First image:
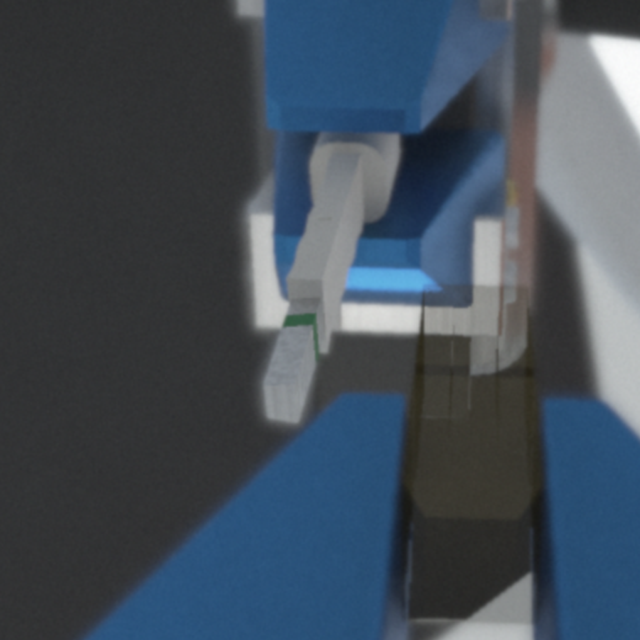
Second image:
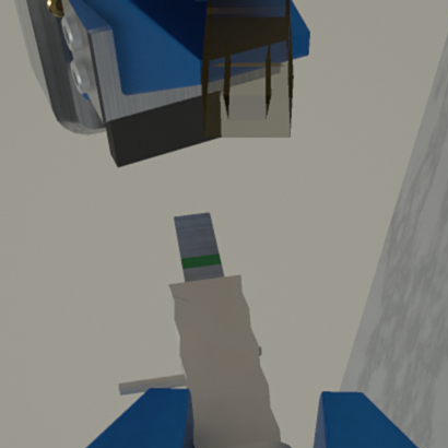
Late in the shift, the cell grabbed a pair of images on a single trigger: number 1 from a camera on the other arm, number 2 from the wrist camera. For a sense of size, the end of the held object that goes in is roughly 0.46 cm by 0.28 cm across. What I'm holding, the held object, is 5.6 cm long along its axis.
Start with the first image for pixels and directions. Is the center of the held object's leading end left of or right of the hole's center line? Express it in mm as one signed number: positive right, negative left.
-14.4

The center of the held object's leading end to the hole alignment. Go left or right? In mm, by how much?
Right, 14.4 mm

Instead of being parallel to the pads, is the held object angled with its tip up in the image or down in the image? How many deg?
Down, 11 degrees

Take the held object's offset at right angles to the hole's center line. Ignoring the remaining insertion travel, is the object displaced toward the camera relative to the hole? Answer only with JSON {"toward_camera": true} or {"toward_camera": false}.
{"toward_camera": false}

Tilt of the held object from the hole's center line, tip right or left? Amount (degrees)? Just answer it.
Left, 1 degree

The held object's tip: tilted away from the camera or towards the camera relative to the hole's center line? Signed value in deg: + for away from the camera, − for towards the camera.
11

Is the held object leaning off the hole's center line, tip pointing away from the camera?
Yes
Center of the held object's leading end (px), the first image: (280, 403)
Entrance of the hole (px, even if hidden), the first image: (475, 342)
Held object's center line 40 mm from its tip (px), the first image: (355, 163)
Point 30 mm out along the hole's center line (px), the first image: (477, 206)
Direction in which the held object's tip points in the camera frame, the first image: [-0.09, 0.54, -0.84]
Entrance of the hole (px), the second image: (247, 108)
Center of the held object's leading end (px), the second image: (192, 222)
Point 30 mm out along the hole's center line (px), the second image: (243, 322)
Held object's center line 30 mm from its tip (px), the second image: (231, 420)
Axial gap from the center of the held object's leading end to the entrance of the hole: 1.7 mm
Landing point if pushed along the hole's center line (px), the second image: (192, 213)
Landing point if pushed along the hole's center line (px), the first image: (276, 414)
